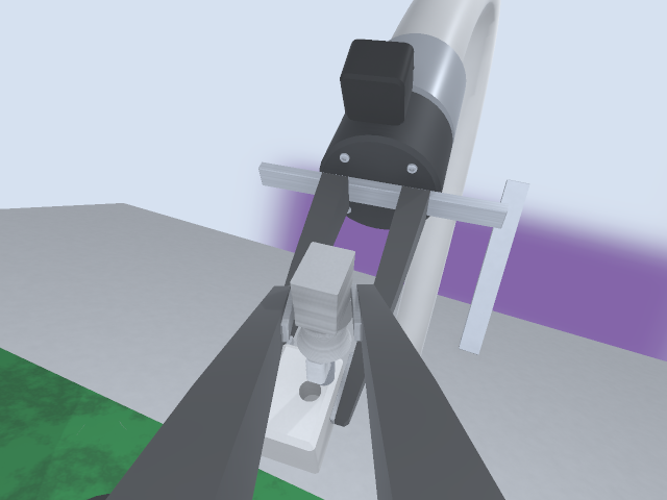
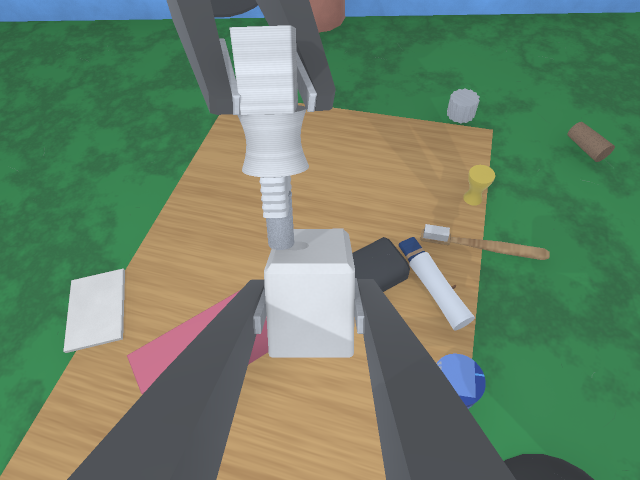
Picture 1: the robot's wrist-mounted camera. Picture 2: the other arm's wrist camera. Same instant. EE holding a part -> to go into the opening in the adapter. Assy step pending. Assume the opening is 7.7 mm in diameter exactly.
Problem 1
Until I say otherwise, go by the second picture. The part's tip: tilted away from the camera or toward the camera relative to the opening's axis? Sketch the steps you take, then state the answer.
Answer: Tip at (281, 244)
50 mm back along its center line: (266, 46)
If it were straight, that would be at (272, 47)
The difference has a component of 2.5 px toward the camera
At about 0.49 px/mm, that's 2.5 / 0.49 = 5.1 mm
Its back end leans asin(5.1 / 50) = 6° that way, so its tip points away from the camera
So: away
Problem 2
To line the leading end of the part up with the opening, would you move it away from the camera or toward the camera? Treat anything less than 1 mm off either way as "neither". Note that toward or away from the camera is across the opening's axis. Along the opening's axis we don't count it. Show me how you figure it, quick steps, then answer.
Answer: The second picture: tip at (281, 244), opening at (295, 245)
The first picture: tip at (324, 376), opening at (310, 390)
Let g be the gap along the axis, d the offset away from the second picture's camera, and s the offset to the right in the second picture
s ≈ -4.0 mm
In the second picture it looks 0.5 mm out along the axis: 0.94 g + 0.34 d + 0.01 s = 0.5
In the first picture it looks 3.6 mm out along the axis: 0.41 g - 0.83 d + 0.37 s = 3.6
Solving: g = 2.4 mm, d = -5.0 mm
So: away
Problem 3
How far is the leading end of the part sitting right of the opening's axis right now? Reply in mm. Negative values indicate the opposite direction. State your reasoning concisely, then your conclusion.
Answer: Tip at (281, 244), opening at (295, 245)
Gap along the axis ≈ 2.3 mm
Pushed straight in, it lands at (281, 252)
Its miss has a component of 14.1 px left
Scale that way ≈ 3.51 px/mm
Offset = 14.1 / 3.51 = 4.0 mm
So: -4.0
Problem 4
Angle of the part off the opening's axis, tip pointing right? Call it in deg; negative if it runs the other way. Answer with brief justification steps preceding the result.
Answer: Tip at (281, 244)
50 mm back along its center line: (266, 46)
If it were straight, that would be at (272, 47)
The difference has a component of 5.7 px left
At about 4.32 px/mm, that's 5.7 / 4.32 = 1.3 mm
Its back end leans asin(1.3 / 50) = 1° that way, so its tip points right
So: +1
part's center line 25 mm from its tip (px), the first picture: (324, 333)
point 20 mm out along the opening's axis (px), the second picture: (293, 177)
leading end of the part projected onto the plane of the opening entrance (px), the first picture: (324, 379)
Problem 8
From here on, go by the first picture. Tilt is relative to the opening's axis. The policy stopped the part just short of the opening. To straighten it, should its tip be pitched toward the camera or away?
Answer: Its tip should be pitched away from the camera.
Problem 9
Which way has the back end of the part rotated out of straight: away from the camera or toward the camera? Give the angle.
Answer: Away from the camera, 5°
